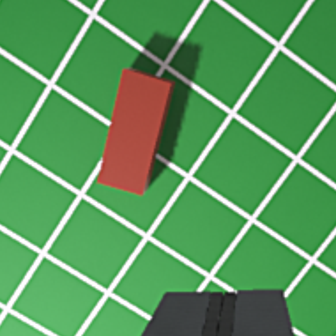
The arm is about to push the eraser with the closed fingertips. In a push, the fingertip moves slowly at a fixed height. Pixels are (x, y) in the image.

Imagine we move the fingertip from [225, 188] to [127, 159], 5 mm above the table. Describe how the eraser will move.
It slides, and turns clockwise by about 40° (seen from above).

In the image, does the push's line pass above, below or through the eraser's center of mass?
Below it

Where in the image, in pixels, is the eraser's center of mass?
[135, 132]

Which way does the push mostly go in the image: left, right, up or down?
left
